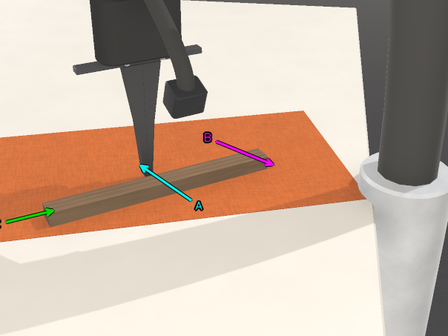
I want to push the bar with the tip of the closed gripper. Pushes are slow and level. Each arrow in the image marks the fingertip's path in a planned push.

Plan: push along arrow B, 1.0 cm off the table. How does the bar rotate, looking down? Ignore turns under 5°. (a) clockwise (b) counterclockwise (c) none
a
